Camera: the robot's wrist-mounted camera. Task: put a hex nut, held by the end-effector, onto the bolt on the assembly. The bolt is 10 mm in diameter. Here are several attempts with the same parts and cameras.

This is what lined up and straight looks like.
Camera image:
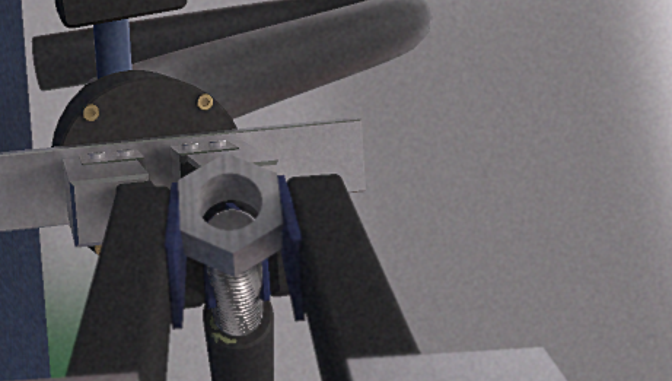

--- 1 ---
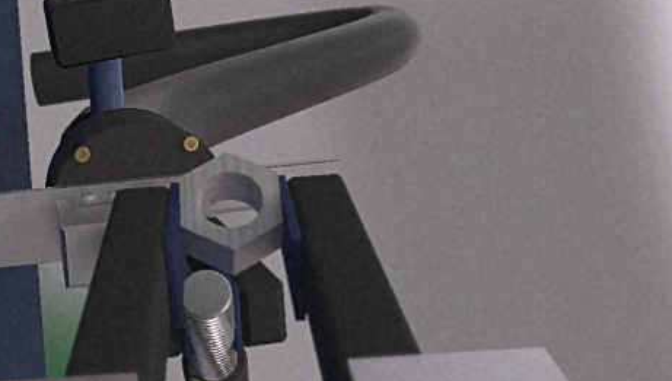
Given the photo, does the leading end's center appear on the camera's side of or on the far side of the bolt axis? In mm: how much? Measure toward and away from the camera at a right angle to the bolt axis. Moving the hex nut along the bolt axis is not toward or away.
1.0 mm to the far side
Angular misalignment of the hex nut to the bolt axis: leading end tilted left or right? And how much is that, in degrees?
2° left
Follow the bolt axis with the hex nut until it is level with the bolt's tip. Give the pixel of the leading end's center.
(234, 284)

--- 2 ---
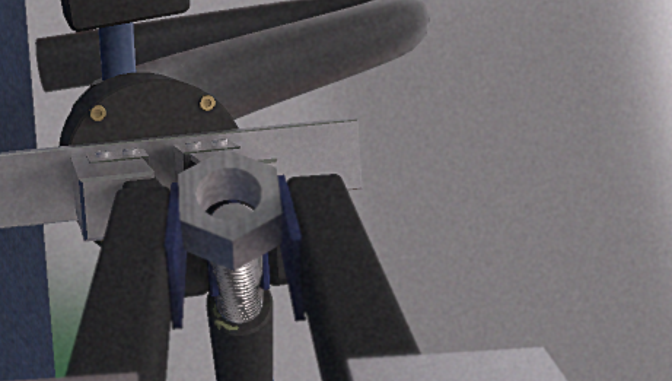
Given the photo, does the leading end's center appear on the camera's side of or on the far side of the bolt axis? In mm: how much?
6.3 mm to the camera's side
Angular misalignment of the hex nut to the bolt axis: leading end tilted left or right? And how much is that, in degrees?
1° left
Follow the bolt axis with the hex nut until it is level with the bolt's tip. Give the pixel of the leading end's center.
(233, 257)

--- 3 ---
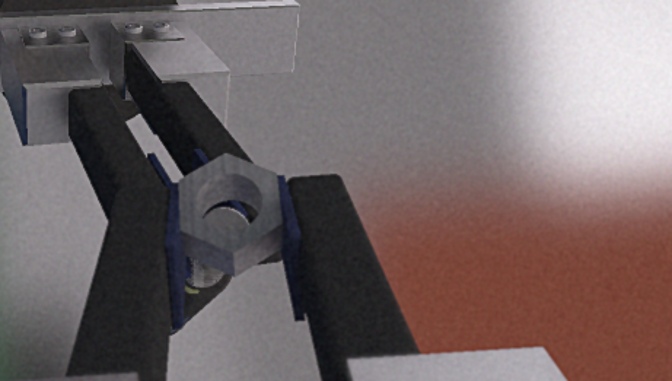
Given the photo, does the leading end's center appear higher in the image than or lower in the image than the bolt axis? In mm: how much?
0.2 mm lower
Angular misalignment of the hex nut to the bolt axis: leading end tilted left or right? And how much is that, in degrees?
11° right
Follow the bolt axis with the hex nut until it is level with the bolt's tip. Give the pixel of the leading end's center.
(224, 235)

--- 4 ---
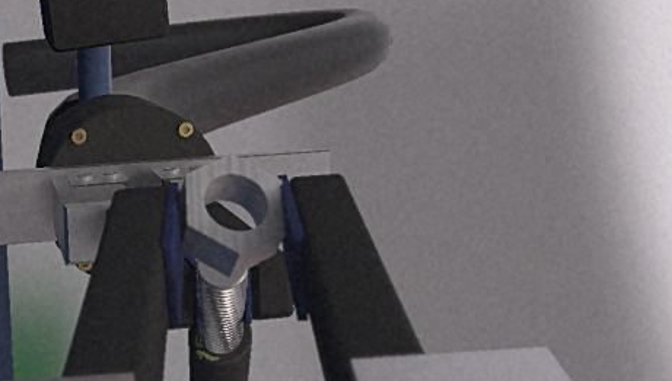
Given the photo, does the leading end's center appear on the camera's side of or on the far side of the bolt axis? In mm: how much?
5.3 mm to the camera's side
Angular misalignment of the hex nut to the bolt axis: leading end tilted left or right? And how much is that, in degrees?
10° left
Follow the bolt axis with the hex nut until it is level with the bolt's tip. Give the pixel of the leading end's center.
(223, 290)

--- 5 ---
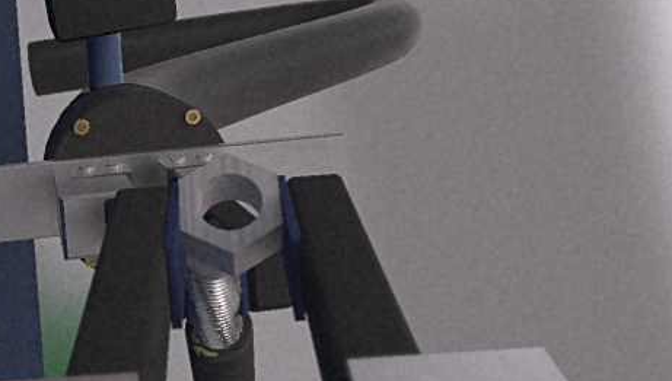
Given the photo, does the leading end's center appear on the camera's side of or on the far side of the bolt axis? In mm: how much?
1.2 mm to the camera's side
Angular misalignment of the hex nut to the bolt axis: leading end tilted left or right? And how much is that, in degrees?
0°
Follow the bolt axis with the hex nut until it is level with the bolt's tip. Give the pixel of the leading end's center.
(233, 257)

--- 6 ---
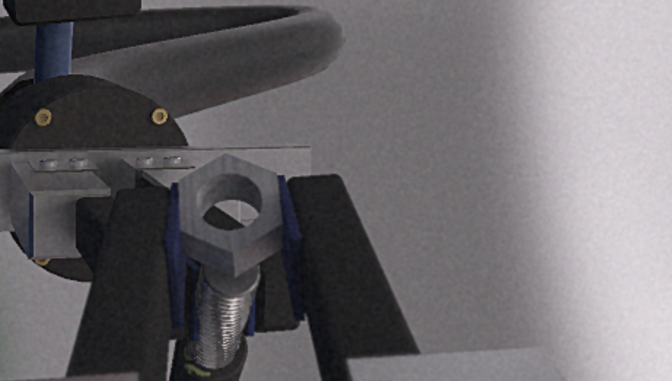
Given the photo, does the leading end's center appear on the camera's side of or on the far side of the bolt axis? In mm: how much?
6.2 mm to the far side
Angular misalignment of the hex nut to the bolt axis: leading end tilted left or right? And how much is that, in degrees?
9° right
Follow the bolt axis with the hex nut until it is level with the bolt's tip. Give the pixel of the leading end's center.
(229, 234)

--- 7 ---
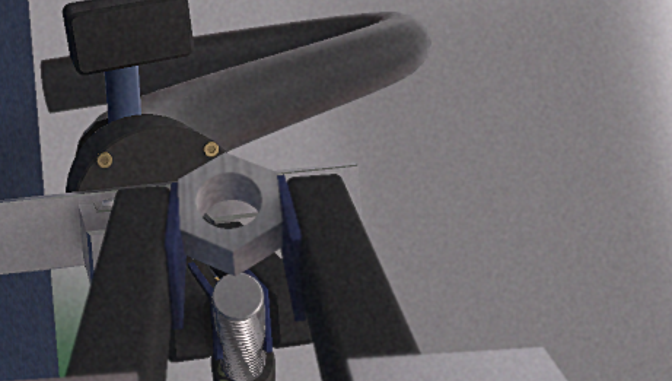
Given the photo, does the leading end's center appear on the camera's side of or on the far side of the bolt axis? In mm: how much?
0.1 mm to the camera's side
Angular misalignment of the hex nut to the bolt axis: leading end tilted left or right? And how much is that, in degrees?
0°
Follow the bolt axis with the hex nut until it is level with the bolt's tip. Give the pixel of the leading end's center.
(237, 295)
